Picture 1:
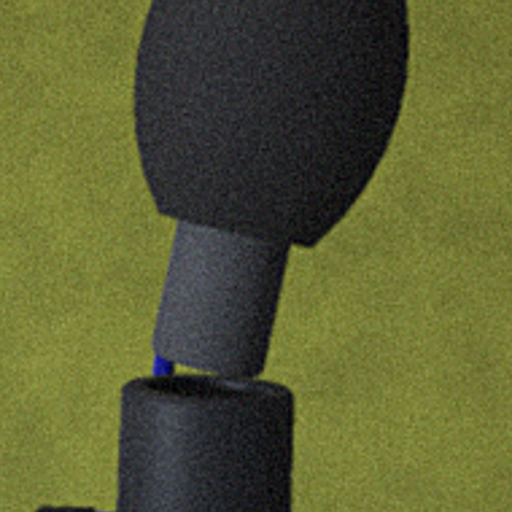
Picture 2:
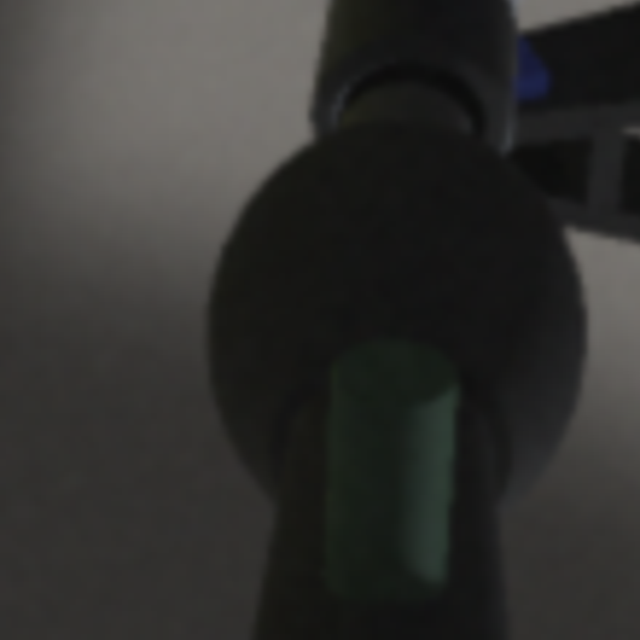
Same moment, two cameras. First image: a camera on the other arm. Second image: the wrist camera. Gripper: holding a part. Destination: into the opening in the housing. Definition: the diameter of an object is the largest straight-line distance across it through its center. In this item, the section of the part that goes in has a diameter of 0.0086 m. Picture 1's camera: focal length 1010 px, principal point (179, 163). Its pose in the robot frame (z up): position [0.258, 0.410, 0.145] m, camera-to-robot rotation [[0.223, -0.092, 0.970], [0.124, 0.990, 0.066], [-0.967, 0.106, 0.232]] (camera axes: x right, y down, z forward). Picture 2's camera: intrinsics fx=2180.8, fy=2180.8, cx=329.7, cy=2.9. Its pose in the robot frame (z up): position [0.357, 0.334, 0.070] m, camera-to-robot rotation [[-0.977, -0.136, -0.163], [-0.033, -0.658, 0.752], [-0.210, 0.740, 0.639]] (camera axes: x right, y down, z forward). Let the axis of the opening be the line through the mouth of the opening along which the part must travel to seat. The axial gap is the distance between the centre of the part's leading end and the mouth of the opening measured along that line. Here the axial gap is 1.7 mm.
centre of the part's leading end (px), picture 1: (206, 361)
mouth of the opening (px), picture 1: (208, 385)
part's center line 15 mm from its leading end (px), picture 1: (249, 163)
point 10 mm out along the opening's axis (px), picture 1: (212, 249)
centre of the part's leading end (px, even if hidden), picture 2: (405, 143)
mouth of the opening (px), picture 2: (410, 125)
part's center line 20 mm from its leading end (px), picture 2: (397, 305)
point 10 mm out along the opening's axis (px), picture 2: (399, 224)
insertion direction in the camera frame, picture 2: [0.10, -0.53, 0.84]
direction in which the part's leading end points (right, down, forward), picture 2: [0.05, -0.37, 0.93]
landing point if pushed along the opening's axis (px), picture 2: (407, 127)
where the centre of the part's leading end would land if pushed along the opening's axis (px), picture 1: (205, 385)
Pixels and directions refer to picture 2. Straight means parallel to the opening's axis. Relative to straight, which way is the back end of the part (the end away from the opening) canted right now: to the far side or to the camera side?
Camera side
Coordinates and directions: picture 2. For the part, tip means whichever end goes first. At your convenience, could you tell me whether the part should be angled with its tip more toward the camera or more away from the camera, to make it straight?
Toward
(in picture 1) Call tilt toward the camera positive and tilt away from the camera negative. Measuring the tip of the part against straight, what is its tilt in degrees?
-2°
